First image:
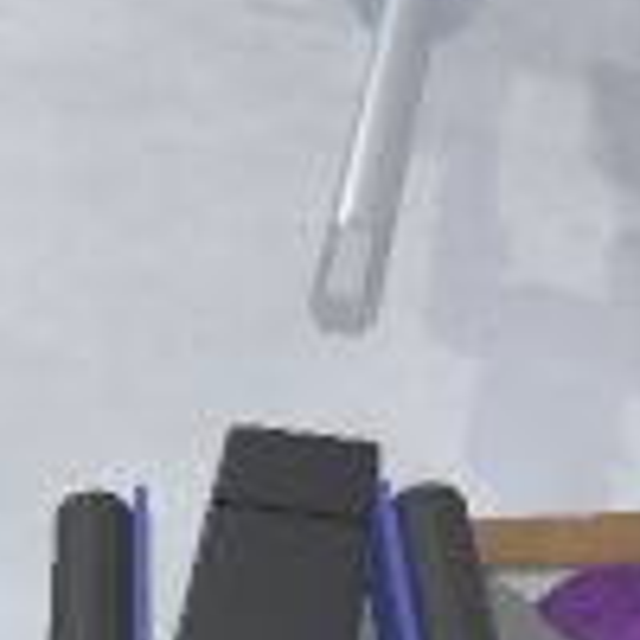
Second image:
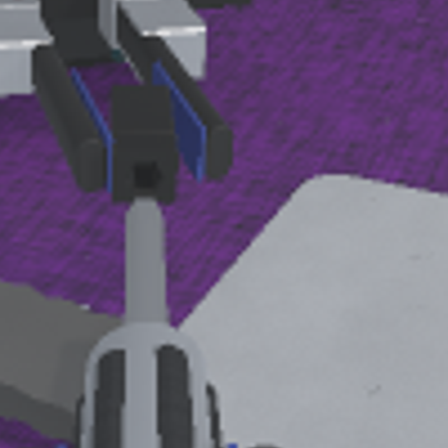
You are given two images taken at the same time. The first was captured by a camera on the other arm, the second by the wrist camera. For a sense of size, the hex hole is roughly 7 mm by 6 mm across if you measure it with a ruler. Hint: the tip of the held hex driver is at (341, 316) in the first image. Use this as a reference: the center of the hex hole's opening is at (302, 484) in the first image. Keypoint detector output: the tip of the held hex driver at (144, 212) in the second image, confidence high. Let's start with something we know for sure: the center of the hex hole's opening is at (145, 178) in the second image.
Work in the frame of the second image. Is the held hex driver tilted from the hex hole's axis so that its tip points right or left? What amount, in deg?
Right, 1°

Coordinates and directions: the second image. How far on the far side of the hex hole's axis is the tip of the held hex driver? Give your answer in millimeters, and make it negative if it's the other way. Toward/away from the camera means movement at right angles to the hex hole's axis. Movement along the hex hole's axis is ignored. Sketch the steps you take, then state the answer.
The second image: tip at (144, 212), hex hole at (145, 178)
The first image: tip at (341, 316), hex hole at (302, 484)
Let g be the gap along the axis, d the offset away from the second image's camera, and s the offset to the right in the second image
s ≈ -0.7 mm
In the second image it looks 6.3 mm out along the axis: 0.47 g + 0.88 d = 6.3
In the first image it looks 16.3 mm out along the axis: 0.7 g - 0.71 d = 16.3
Solving: g = 19.8 mm, d = -3.4 mm
=> -3.4

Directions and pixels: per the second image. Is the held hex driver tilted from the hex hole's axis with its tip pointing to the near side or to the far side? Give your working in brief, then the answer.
If it were straight, the held hex driver would be seen about 30° from end-on
It's seen about 23° from end-on
Its tail end leans 30 - 23 = 7° to the near side, so its tip points to the far side
=> Far side

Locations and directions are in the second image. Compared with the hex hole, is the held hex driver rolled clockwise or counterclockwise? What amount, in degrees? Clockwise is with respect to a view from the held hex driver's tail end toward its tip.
Hard to tell from this view: somewhere between 7° clockwise and 21° counterclockwise. I'd look again from closer, or from another side.

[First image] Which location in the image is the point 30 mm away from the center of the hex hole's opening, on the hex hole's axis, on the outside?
(341, 279)

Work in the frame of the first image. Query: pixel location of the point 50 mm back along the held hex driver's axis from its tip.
(407, 22)

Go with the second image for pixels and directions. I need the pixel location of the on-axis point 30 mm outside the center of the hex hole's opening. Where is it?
(151, 256)

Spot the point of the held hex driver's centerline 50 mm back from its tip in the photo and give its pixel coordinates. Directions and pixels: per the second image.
(146, 346)

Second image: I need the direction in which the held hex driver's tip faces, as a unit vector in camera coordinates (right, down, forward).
[0.04, -0.47, 0.88]

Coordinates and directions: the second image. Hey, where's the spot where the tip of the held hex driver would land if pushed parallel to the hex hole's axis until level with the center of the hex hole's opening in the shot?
(140, 163)

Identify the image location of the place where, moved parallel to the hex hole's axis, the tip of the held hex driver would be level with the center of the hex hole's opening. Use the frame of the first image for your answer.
(315, 458)

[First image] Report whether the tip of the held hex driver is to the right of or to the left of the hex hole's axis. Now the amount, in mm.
Right, 0.7 mm
